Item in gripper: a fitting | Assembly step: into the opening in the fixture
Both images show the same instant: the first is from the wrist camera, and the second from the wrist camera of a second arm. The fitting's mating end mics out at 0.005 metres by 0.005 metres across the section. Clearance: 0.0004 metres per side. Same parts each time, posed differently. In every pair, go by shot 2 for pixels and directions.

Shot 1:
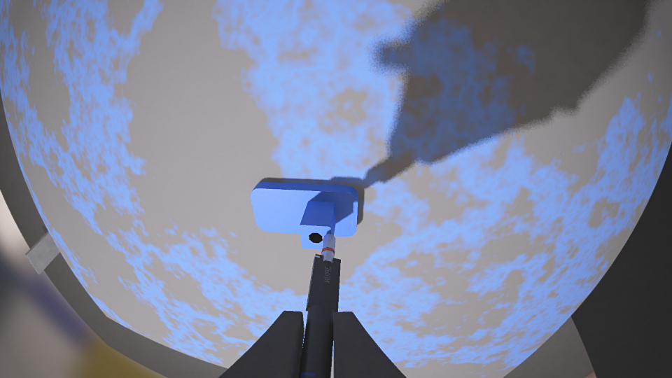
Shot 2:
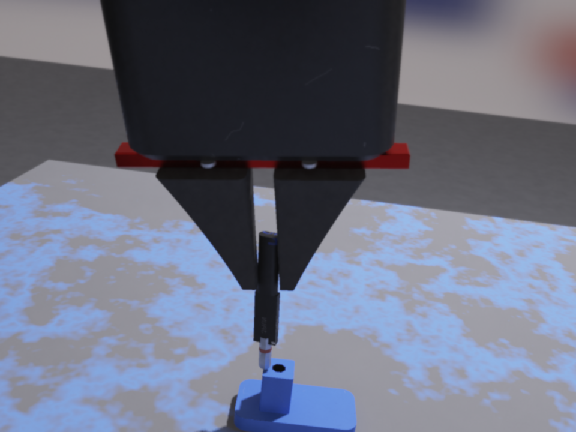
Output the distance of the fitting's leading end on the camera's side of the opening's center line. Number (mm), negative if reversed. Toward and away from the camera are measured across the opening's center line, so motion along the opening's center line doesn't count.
1.6
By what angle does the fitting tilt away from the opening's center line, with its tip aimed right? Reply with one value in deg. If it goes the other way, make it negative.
3
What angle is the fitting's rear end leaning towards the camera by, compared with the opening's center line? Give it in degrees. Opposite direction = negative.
0
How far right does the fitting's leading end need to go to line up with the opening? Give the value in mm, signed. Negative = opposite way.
6.2
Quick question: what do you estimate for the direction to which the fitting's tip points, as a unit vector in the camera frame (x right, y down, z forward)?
[-0.05, 0.93, 0.37]

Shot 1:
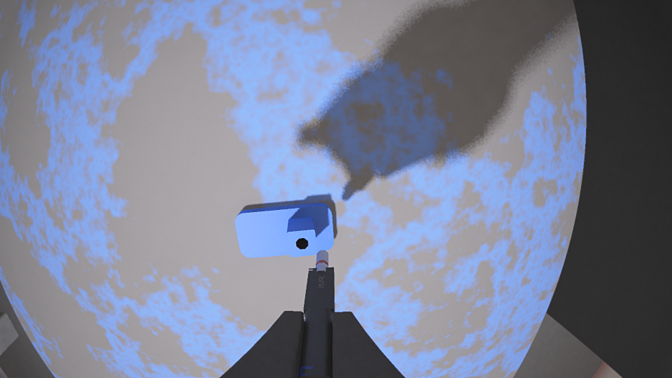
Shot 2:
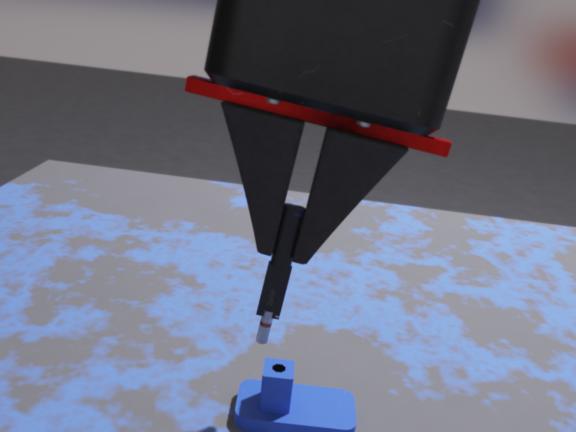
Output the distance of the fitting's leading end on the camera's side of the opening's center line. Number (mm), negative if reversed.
-0.9
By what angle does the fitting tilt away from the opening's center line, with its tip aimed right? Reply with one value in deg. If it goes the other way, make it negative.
-8
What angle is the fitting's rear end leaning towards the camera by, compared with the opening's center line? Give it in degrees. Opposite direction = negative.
-5
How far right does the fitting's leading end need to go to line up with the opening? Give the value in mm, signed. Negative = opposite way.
8.8
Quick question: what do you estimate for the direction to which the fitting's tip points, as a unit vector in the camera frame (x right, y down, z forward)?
[-0.23, 0.93, 0.28]

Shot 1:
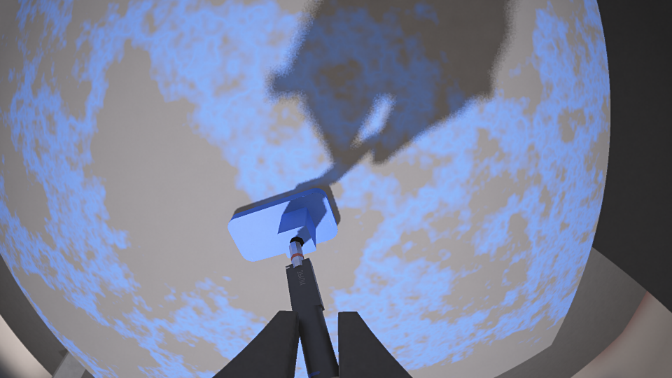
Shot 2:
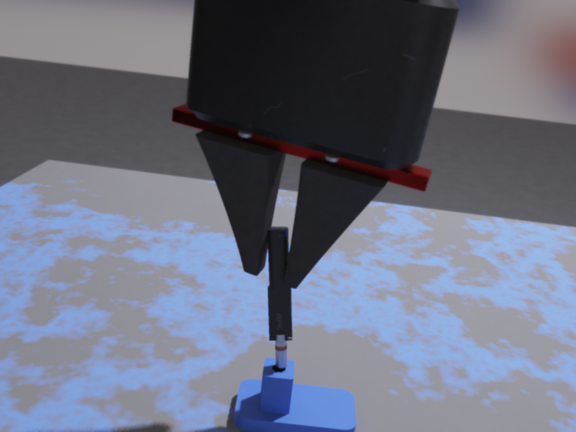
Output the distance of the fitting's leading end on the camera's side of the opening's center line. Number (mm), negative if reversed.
-0.6
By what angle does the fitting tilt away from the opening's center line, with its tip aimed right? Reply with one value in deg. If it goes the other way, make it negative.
7
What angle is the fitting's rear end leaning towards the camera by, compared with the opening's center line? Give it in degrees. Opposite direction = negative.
-7
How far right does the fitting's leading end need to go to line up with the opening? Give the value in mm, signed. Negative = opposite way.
-1.0
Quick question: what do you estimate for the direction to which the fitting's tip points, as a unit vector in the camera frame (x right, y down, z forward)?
[0.02, 0.97, 0.24]

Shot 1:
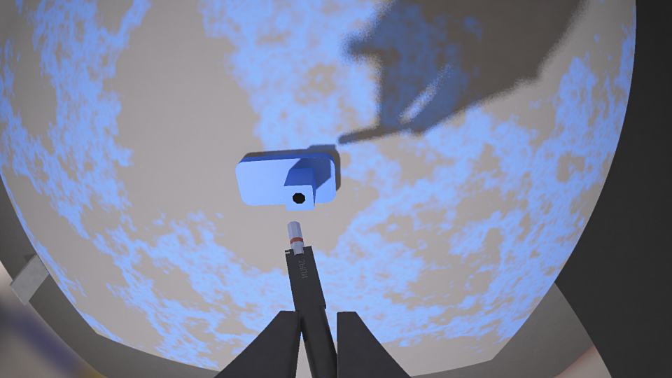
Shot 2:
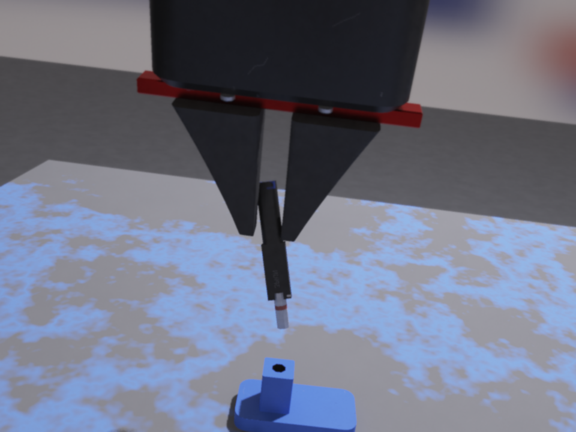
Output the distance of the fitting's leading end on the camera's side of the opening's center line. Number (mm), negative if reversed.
0.0
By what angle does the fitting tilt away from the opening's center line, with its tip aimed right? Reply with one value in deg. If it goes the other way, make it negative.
13
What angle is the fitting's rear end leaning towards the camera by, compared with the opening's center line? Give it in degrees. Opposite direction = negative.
-14
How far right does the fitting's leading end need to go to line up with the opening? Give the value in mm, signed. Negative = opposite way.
0.0
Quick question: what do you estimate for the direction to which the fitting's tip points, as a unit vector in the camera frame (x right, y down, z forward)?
[0.12, 0.99, 0.12]
